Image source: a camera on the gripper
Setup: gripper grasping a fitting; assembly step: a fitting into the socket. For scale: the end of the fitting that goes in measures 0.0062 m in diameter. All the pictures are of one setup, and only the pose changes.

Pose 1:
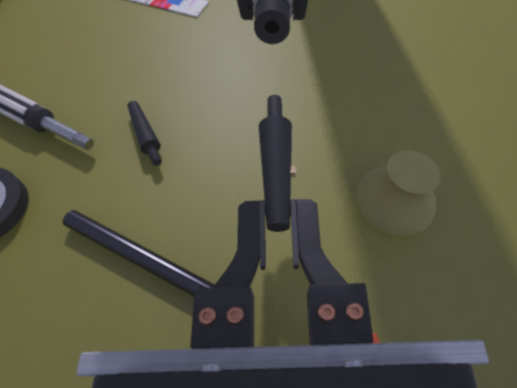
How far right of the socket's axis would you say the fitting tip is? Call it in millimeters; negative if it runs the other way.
+2.4

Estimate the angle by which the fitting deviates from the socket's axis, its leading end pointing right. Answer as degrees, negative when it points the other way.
-3

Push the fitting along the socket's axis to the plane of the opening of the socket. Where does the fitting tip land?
(276, 34)

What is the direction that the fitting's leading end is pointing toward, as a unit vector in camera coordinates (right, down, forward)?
[-0.03, -0.89, 0.45]

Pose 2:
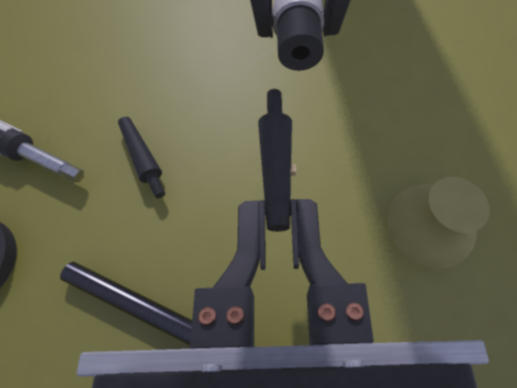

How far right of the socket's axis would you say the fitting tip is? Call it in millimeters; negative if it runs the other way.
-11.2

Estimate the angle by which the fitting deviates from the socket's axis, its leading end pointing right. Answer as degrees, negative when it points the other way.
0

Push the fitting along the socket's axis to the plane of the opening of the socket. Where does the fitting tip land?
(273, 82)

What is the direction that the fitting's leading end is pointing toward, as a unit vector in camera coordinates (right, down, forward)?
[-0.03, -0.93, 0.38]

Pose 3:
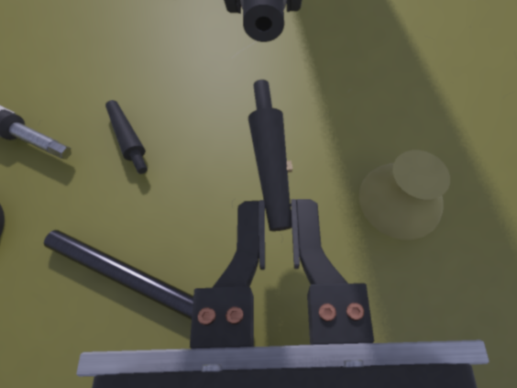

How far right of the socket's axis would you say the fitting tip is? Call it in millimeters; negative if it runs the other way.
-1.3

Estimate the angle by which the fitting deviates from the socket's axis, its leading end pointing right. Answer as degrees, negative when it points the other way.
-6

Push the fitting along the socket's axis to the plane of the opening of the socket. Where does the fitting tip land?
(260, 33)

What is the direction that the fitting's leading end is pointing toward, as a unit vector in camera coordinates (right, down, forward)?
[-0.13, -0.96, 0.24]

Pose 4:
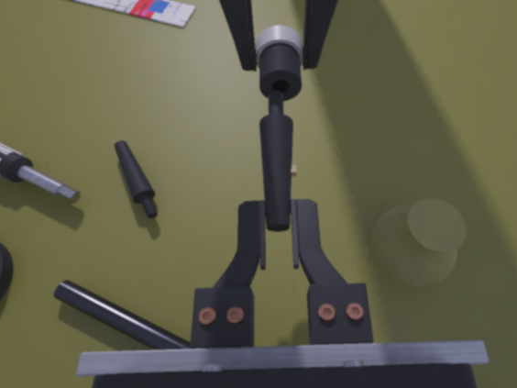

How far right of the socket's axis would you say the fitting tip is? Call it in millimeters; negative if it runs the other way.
-2.1

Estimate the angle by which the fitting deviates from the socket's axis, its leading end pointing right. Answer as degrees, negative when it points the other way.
+1

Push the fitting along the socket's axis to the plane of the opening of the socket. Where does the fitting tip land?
(275, 91)

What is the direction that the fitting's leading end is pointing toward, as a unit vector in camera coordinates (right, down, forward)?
[-0.02, -0.91, 0.40]
